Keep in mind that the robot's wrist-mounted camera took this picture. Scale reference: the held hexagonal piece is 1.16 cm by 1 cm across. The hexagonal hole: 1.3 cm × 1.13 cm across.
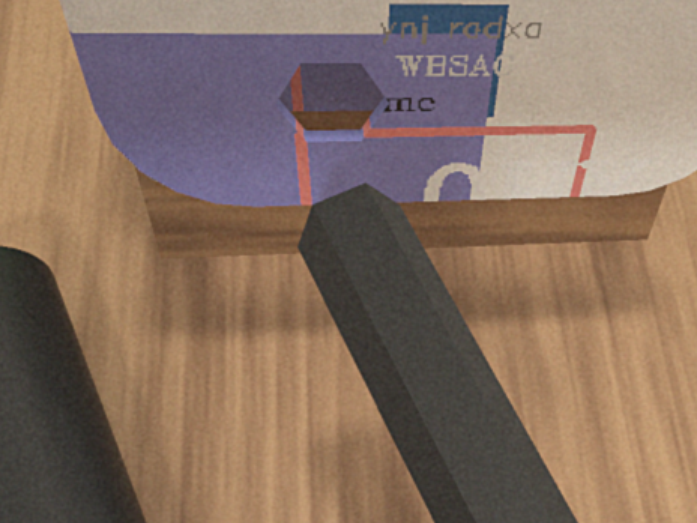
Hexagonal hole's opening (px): (332, 104)
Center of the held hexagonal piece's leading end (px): (348, 225)
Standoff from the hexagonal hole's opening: 20 mm
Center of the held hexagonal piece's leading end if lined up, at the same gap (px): (347, 239)
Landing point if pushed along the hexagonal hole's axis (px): (333, 88)
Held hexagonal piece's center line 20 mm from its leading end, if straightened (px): (366, 387)
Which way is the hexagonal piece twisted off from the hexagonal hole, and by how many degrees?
Counterclockwise, 10°
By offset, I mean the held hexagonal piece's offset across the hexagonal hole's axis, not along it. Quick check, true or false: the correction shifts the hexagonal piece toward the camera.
False
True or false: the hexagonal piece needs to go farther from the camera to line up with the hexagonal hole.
True
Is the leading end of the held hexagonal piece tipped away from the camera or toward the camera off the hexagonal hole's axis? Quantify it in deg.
0°
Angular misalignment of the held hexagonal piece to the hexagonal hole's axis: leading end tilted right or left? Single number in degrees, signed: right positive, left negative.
-17
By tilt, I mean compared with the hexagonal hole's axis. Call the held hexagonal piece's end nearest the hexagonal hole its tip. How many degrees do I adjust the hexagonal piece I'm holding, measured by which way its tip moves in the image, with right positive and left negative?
17°
